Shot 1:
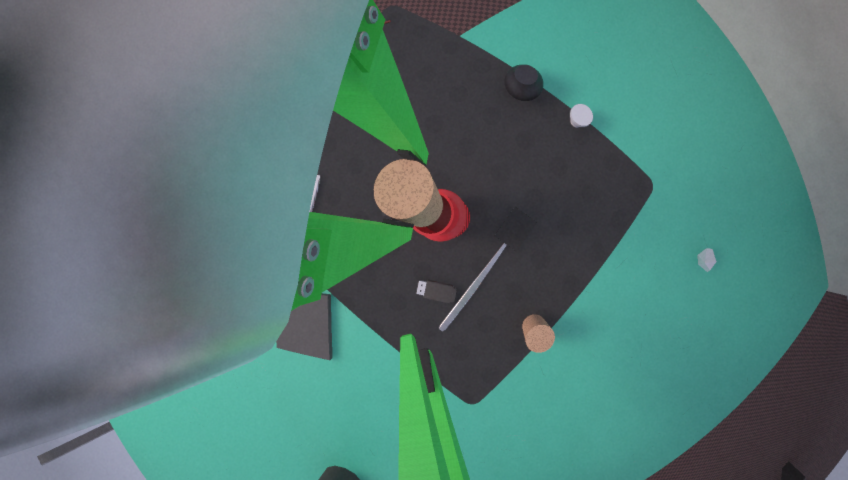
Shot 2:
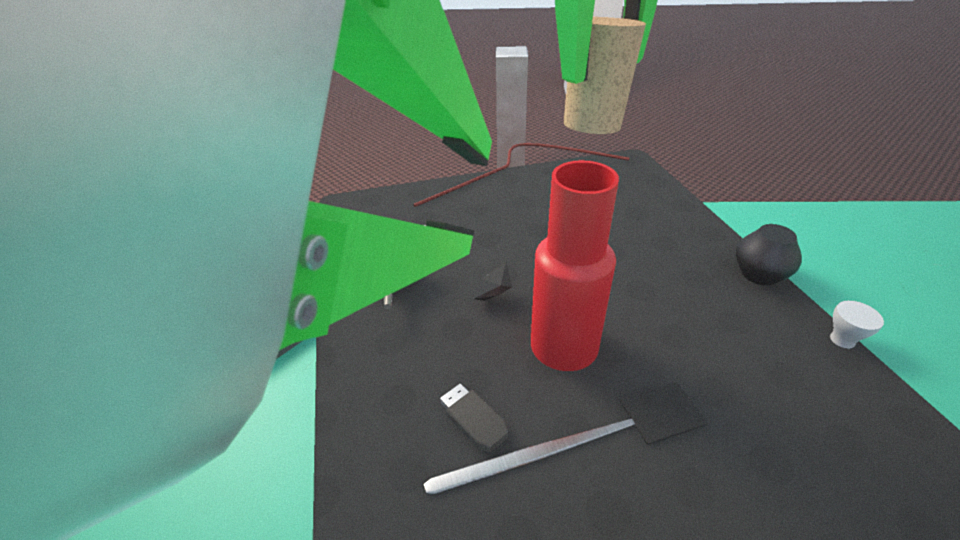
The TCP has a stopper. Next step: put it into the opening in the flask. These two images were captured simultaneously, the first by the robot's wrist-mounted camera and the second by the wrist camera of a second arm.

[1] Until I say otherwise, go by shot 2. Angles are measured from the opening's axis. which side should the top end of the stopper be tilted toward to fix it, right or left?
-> left
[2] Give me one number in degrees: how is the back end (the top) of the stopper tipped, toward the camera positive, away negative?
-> -7.4°
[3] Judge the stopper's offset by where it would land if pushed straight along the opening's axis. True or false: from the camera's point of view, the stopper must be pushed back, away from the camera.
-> False
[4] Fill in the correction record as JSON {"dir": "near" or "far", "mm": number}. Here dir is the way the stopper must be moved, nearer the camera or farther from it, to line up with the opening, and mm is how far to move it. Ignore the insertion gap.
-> {"dir": "near", "mm": 4}
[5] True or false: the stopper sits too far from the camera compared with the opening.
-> True
